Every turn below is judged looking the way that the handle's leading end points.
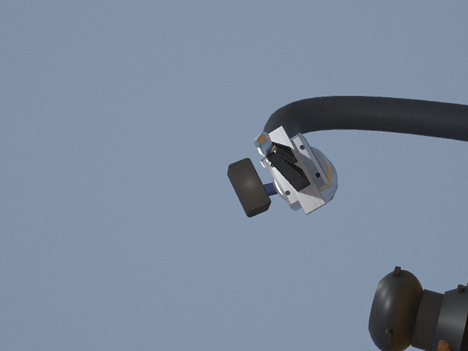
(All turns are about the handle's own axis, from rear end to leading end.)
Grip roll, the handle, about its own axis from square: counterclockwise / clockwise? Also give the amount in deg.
Clockwise, 21 degrees
